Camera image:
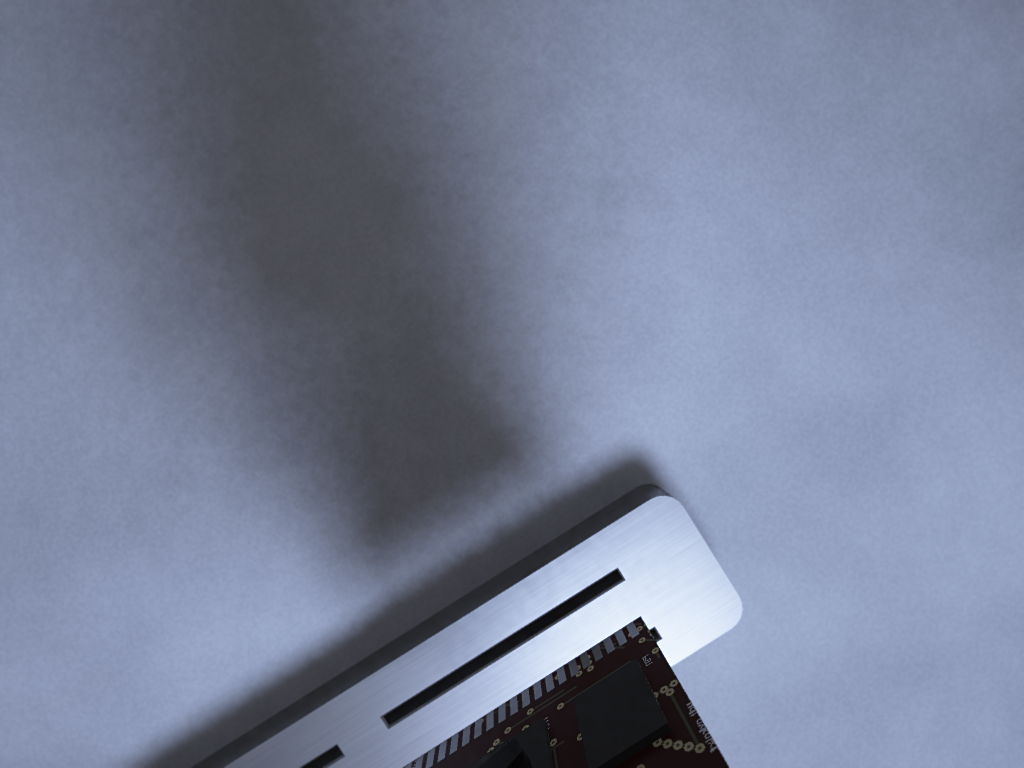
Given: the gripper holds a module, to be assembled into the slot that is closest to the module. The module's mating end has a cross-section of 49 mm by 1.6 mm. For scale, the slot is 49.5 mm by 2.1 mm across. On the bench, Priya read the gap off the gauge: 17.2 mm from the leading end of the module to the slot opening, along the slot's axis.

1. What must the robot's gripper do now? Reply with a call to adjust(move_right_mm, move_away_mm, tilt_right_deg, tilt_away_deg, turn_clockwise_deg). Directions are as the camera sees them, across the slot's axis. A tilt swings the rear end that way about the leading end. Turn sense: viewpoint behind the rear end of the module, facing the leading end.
adjust(0.2, 0.1, -1, 0, 0)
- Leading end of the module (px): [501, 709]
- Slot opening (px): [502, 648]
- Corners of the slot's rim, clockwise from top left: [382, 717], [616, 570], [623, 579], [389, 726]
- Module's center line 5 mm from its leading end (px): [502, 733]
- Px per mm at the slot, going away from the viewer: 5.5
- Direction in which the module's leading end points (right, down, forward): [-0.03, -0.03, 1.00]
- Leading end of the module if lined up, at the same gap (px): [502, 710]
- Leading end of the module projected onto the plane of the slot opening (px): [501, 647]
